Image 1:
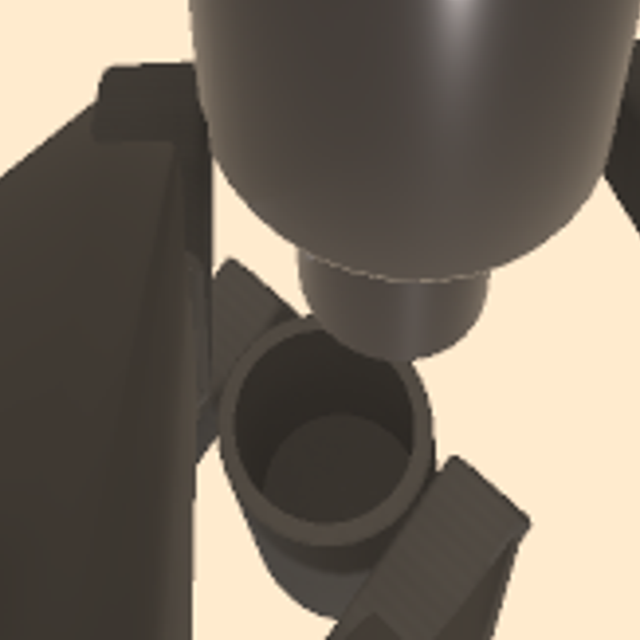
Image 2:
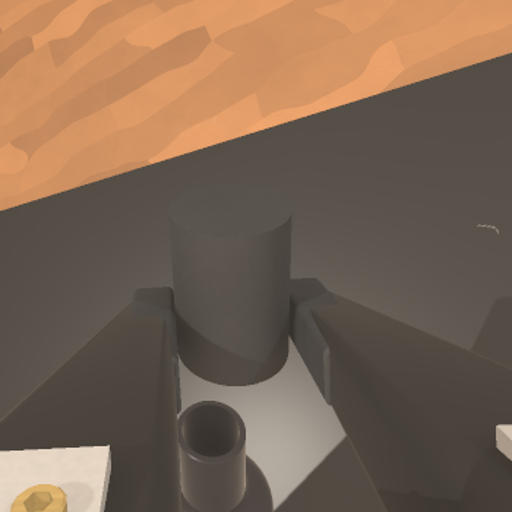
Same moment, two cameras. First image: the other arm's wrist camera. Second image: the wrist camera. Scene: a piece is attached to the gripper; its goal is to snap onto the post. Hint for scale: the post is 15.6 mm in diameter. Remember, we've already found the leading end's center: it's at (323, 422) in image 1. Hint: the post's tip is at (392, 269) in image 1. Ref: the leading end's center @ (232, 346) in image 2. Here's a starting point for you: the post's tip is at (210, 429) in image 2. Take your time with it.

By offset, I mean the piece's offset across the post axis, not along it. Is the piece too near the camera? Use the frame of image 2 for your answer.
Yes

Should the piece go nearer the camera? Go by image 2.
No

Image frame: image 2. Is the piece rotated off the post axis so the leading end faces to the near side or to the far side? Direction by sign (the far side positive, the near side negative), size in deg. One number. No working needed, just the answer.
-7

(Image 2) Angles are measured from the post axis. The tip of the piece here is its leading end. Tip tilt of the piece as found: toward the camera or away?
As found, the tip is tilted 7° toward the camera.

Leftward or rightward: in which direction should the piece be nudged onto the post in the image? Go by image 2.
Leftward

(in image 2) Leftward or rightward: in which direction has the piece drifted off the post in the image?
Rightward
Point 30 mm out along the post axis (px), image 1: (383, 427)
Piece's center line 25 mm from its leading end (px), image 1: (342, 500)
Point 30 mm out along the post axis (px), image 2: (207, 330)
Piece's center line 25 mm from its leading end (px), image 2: (229, 230)
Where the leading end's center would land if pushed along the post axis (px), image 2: (232, 444)
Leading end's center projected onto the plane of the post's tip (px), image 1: (321, 267)
